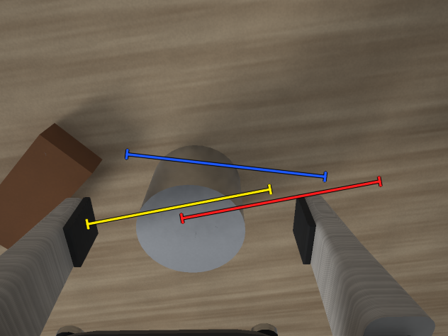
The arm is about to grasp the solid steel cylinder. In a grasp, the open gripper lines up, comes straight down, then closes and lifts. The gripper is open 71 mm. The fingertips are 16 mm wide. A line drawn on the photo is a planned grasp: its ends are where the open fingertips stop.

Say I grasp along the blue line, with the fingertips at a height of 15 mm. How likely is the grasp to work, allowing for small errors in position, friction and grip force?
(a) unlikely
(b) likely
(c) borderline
a
